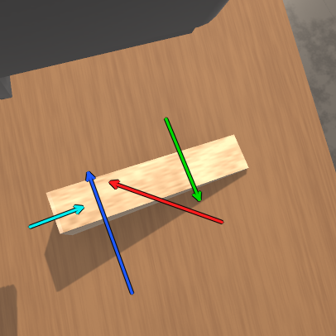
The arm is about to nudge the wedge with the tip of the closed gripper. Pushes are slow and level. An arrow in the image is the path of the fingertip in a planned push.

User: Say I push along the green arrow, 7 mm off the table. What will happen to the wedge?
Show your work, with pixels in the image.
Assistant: The push goes from (166, 118) to (199, 199).
In the image, it goes mostly down.
The center of mass is at (130, 190).
The push's line passes right of the center of mass.
Pushing down, right of the center of mass, turns it clockwise.
Answer: It slides, and turns clockwise by about 35° (seen from above).
